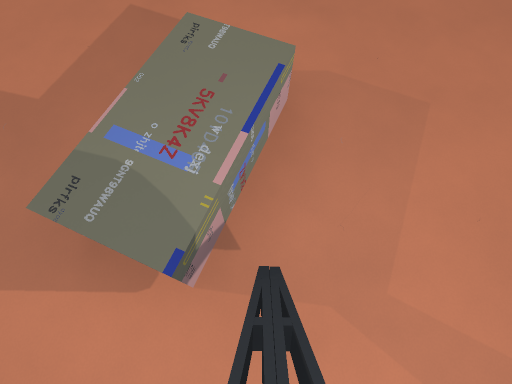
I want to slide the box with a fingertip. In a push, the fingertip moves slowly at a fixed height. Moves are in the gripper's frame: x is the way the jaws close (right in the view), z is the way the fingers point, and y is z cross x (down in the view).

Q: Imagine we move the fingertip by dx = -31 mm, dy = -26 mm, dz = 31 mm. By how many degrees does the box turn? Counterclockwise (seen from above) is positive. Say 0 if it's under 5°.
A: -10

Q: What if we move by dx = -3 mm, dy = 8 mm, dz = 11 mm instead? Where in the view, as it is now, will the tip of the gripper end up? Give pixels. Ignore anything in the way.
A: (259, 272)

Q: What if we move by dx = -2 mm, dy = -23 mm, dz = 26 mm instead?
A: (264, 195)

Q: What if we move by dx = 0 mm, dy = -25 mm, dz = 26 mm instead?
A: (268, 190)
